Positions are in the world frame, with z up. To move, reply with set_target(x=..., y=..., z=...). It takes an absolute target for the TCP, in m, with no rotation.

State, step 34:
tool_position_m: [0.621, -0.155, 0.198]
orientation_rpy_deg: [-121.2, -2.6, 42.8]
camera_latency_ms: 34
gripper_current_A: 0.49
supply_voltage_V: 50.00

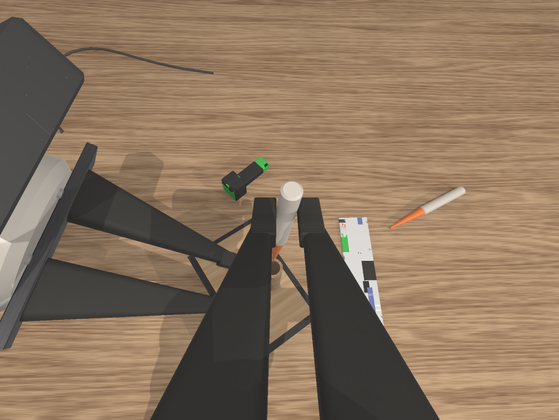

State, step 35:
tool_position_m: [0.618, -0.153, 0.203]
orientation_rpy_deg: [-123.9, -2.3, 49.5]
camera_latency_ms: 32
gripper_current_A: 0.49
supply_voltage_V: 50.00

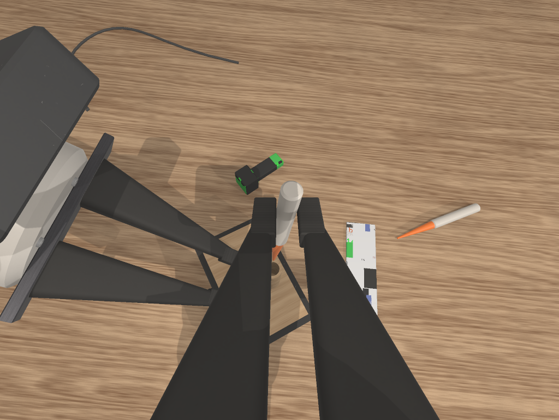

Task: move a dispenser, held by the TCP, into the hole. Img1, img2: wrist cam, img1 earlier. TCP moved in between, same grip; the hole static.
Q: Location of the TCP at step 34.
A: [0.621, -0.155, 0.198]

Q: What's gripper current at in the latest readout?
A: 0.49 A
